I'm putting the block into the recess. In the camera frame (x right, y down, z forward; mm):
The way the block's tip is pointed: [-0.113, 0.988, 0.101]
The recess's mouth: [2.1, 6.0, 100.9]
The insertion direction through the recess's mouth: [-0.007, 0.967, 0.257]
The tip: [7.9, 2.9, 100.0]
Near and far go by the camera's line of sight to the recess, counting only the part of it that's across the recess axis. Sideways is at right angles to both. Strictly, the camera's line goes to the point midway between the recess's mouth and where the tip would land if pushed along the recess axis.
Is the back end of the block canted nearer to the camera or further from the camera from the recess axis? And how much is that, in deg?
Further, 9.4 degrees
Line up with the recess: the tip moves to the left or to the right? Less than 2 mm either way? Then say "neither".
Left
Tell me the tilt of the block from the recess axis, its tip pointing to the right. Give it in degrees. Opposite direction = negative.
-5.6
